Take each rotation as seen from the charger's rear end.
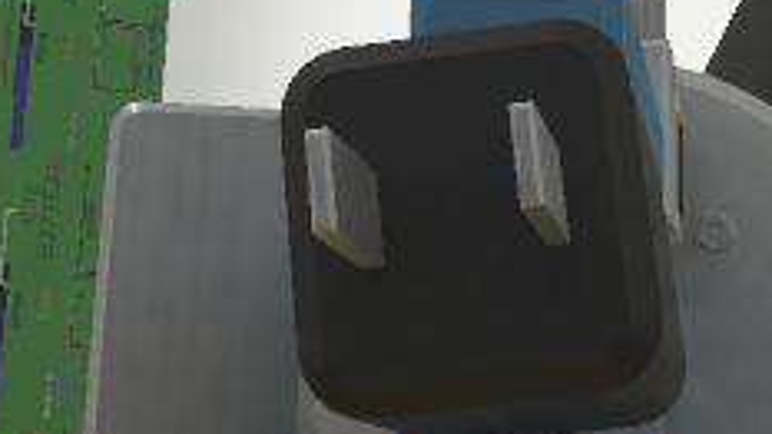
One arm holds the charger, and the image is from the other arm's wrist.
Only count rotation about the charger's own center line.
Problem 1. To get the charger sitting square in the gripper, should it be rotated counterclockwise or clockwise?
counterclockwise
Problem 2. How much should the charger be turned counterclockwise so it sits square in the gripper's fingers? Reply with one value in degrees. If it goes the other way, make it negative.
8
